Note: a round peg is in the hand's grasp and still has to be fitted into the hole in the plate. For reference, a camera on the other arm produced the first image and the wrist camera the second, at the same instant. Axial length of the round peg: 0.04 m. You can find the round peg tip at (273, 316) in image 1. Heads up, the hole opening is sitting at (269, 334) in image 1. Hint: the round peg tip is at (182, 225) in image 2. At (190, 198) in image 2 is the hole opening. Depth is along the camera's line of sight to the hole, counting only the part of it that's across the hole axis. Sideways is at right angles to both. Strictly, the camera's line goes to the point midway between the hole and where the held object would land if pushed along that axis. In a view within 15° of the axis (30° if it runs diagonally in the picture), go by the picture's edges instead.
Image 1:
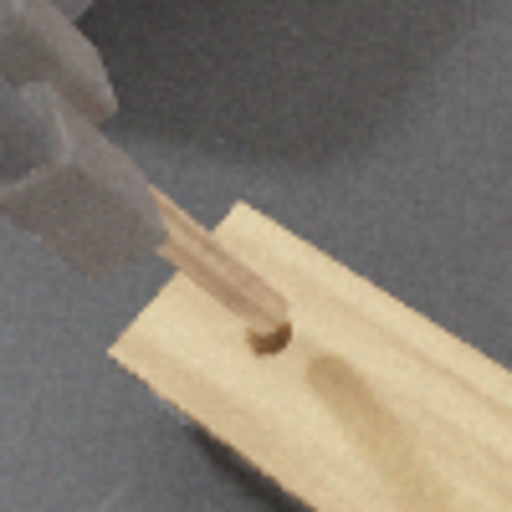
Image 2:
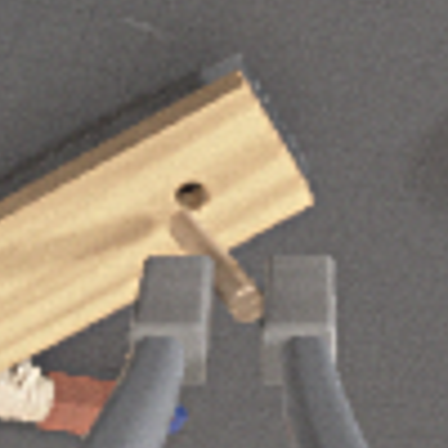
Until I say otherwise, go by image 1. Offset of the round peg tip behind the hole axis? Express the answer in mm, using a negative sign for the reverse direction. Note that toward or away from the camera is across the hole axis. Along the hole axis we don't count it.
-2.3
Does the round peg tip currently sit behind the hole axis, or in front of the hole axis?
in front
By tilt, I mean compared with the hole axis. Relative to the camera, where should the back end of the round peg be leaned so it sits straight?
Toward the camera
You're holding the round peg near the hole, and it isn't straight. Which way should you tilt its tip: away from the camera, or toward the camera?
away
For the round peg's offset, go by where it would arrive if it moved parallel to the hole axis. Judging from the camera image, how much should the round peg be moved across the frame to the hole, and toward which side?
1.7 mm toward the left
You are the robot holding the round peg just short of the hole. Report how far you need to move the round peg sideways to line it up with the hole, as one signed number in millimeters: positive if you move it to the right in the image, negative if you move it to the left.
-1.7 mm
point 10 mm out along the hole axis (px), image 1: (230, 292)
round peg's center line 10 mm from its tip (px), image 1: (217, 270)
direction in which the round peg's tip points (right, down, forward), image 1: [0.48, 0.56, 0.68]
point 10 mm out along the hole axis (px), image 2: (195, 226)
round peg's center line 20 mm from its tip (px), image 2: (213, 262)
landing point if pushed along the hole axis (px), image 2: (180, 211)
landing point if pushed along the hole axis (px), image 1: (290, 335)
